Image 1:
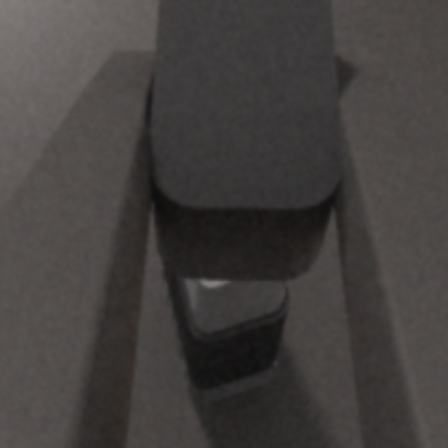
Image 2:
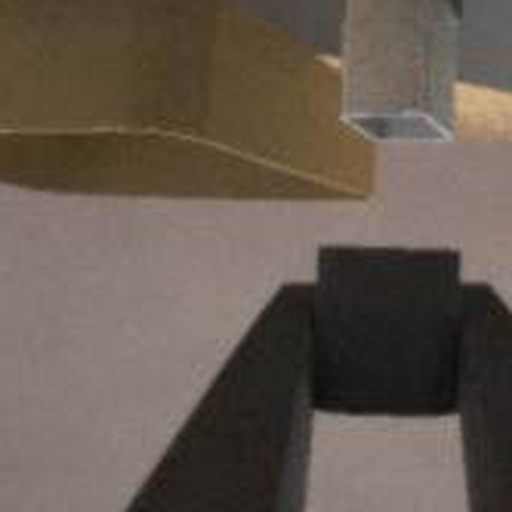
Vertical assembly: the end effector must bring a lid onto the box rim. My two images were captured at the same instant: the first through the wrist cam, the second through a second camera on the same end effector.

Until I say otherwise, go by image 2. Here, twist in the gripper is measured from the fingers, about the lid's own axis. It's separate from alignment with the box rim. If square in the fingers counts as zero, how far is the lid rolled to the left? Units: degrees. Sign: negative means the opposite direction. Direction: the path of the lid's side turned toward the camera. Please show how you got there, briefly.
Across its leading end, its midline runs from (322, 249) to (455, 253)
Square in the fingers, that would run from (322, 249) to (455, 253)
So it's rolled about 0°
Final answer: 0

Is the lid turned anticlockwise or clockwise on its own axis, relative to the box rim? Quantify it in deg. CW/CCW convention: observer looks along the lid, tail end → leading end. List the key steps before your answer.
Across its leading end, its midline runs from (322, 249) to (455, 253)
Matched to the box rim, that would run from (326, 250) to (454, 252)
So it's rolled about 17° clockwise
Final answer: 17° clockwise

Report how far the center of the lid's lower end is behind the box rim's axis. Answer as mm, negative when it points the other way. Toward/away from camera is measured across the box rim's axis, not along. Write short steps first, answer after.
Image 2: leading end at (389, 252), box rim at (399, 129)
Image 1: leading end at (238, 159), box rim at (226, 194)
Let g be the gap along the axis, d the offset away from image 2's camera, and s the offset to the right in image 2
s ≈ -1.0 mm
In image 2 it looks 19.1 mm out along the axis: 0.98 g + 0.2 d = 19.1
In image 1 it looks 4.3 mm out along the axis: 0.36 g + 0.93 d - 0.07 s = 4.3
Solving: g = 20.2 mm, d = -3.3 mm
Final answer: -3.3

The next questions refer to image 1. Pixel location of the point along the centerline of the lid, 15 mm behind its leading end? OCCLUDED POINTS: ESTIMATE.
(243, 106)

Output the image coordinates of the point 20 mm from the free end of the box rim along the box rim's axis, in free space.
(230, 135)

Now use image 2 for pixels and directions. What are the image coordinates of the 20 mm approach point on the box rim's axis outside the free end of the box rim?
(395, 252)

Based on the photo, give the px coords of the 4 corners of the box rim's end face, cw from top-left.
(334, 115), (425, 112), (456, 140), (378, 142)

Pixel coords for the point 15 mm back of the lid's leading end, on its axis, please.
(385, 348)

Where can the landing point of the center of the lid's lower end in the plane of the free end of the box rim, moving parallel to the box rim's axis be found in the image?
(393, 124)

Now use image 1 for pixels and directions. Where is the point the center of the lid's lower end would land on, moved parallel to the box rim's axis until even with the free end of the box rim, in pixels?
(233, 217)
